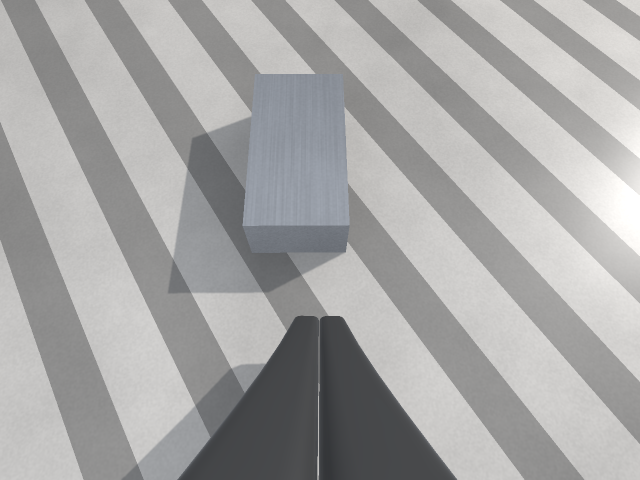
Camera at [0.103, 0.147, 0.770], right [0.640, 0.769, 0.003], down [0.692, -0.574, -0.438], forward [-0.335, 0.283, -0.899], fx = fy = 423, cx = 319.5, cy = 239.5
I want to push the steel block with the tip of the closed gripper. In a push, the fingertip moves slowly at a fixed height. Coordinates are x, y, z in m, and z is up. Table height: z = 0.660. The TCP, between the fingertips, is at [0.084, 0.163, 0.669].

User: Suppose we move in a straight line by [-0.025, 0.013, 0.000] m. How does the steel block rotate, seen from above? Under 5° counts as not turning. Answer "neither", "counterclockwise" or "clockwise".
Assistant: neither

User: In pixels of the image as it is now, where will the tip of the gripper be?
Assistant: [296, 224]

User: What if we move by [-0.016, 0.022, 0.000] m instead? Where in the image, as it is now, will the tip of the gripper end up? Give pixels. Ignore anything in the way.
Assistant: [345, 230]

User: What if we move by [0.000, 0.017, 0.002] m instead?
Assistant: [373, 281]

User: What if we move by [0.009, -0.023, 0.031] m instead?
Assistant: [242, 414]

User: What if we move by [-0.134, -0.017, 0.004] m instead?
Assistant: [18, 44]

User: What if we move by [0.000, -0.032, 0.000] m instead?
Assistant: [205, 421]

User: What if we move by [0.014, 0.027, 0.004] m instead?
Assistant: [443, 295]
